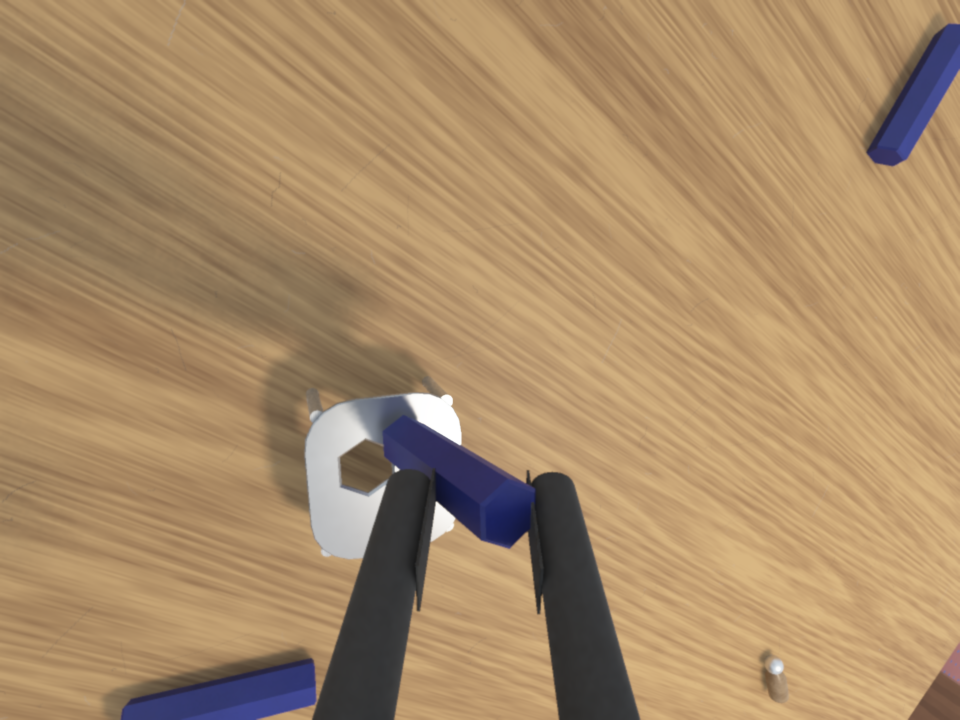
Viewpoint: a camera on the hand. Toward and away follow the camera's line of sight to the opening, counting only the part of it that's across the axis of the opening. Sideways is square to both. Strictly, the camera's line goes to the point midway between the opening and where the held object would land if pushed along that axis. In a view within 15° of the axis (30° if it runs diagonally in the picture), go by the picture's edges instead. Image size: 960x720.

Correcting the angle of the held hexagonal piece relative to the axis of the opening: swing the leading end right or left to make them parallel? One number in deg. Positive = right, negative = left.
+10
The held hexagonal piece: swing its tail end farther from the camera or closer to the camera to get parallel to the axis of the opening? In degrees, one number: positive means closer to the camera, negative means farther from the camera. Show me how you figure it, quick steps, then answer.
Leading end at (403, 439)
50 mm back along its center line: (467, 484)
If it were straight, that would be at (443, 506)
The difference has a component of 5.8 px closer to the camera
At about 2.98 px/mm, that's 5.8 / 2.98 = 1.9 mm
Its tail end leans asin(1.9 / 50) = 2° that way, so its leading end points farther from the camera
=> -2
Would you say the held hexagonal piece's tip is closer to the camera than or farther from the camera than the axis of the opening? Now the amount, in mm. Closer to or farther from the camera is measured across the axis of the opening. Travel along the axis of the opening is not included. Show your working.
Leading end at (403, 439), opening at (367, 467)
Gap along the axis ≈ 4.0 mm
Pushed straight in, it lands at (401, 435)
Its miss has a component of 14.3 px closer to the camera
Scale that way ≈ 2.4 px/mm
Offset = 14.3 / 2.4 = 6.0 mm
=> 6.0 mm closer
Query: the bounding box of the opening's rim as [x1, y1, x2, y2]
[340, 441, 392, 493]
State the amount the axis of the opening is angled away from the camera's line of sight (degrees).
27
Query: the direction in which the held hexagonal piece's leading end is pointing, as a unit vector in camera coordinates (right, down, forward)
[-0.49, -0.13, 0.86]
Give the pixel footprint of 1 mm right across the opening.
2.8
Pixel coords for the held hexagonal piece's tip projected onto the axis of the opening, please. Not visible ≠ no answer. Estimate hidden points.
(368, 472)
